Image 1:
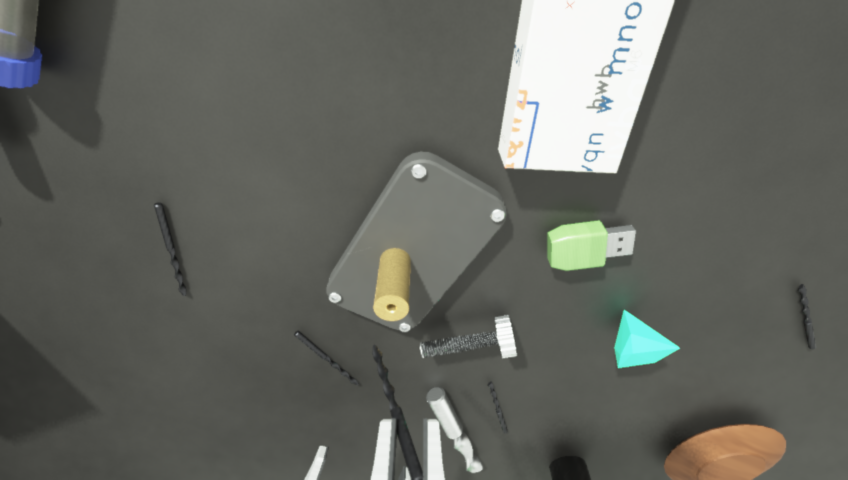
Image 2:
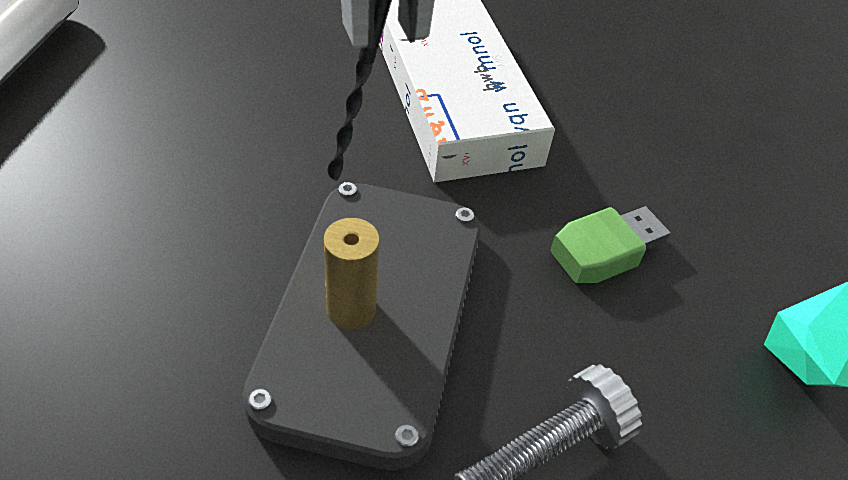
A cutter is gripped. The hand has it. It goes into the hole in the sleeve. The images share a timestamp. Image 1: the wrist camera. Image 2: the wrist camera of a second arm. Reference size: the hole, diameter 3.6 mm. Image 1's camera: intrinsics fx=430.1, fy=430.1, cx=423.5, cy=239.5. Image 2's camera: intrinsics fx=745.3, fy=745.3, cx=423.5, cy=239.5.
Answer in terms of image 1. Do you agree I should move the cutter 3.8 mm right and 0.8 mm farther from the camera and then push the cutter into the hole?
No. Swing the cutter's tail end 16° left and 11° farther from the camera, pivoting on its leading end. Then make that move, and push it straight in.
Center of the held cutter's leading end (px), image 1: (375, 348)
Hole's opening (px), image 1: (391, 308)
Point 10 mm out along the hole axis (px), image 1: (389, 328)
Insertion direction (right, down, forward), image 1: [0.00, -0.57, 0.82]
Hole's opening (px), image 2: (351, 238)
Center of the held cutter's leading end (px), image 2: (332, 176)
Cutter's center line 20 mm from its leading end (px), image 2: (356, 92)
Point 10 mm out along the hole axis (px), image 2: (351, 208)
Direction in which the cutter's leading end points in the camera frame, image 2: [-0.30, 0.78, 0.54]
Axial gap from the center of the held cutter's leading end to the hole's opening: 19.6 mm
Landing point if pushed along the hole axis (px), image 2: (334, 237)
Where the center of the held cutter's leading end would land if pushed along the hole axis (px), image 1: (380, 305)

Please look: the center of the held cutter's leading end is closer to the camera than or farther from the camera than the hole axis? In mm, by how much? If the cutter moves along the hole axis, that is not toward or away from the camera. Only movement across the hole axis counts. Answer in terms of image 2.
0.3 mm farther
